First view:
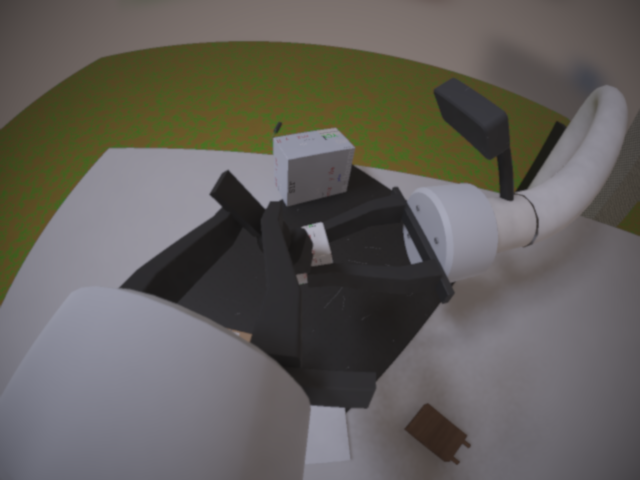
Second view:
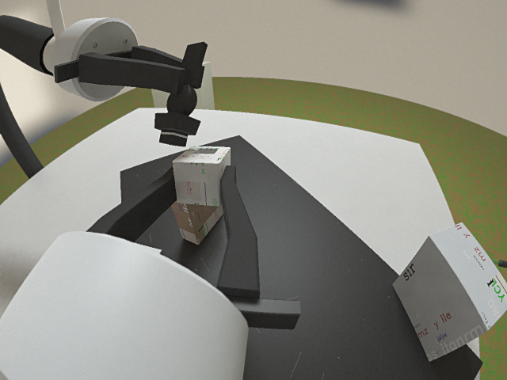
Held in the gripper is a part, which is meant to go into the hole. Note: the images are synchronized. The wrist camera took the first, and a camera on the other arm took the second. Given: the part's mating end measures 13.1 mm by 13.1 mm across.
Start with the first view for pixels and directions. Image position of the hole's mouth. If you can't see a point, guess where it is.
[290, 246]
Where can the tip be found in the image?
[303, 265]
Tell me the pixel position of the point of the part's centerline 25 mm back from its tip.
[279, 242]
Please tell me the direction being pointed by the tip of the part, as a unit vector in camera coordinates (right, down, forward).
[0.51, 0.58, 0.64]
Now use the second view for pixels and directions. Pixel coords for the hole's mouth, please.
[205, 150]
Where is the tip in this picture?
[172, 144]
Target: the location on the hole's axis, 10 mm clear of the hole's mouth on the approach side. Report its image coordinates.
[205, 136]
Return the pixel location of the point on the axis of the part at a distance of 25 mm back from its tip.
[179, 108]
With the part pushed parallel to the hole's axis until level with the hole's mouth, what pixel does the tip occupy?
[172, 152]
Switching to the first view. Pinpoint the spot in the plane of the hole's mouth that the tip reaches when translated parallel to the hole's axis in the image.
[304, 270]
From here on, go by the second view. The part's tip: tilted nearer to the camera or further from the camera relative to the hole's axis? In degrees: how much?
Nearer, 17°
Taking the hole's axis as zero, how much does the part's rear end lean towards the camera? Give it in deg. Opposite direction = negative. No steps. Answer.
-17
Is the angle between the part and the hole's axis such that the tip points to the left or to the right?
Left
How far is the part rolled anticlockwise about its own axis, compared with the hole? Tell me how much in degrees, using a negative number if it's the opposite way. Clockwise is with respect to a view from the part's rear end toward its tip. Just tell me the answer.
-23
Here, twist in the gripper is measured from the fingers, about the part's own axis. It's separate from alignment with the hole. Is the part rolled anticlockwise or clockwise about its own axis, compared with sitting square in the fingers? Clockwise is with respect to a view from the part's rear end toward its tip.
Clockwise
